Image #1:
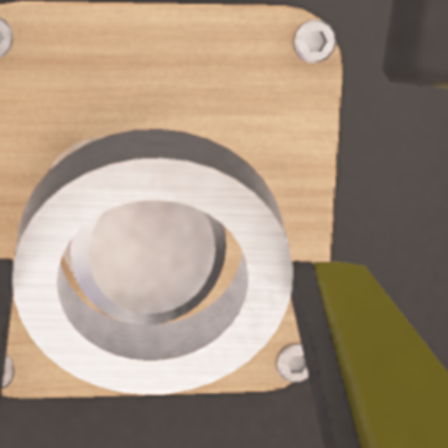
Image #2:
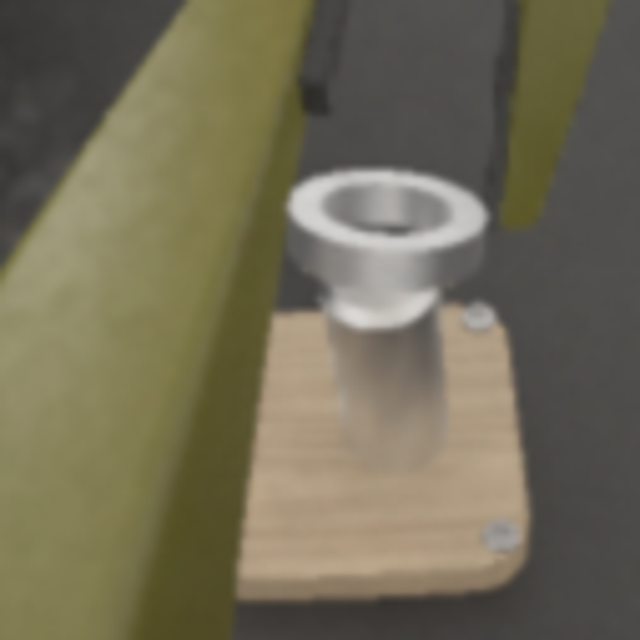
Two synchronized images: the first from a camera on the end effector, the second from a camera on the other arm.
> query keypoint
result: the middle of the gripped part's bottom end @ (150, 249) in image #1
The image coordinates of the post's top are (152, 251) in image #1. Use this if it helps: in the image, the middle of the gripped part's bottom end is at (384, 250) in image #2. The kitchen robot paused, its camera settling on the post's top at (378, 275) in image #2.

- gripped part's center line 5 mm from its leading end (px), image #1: (151, 272)
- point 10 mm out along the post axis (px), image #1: (167, 267)
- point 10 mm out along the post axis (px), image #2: (373, 234)
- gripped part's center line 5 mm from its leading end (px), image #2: (386, 222)
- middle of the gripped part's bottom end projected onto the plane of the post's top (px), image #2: (388, 282)
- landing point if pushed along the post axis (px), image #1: (139, 238)
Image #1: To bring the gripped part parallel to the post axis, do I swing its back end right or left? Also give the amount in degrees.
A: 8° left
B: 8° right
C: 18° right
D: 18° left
B
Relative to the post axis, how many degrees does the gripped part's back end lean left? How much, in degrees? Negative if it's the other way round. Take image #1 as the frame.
8
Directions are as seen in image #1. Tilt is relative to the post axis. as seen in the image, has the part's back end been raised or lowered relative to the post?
it's been lowered.
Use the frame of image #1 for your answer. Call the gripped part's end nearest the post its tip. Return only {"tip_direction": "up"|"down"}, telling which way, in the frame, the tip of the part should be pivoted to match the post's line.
{"tip_direction": "down"}
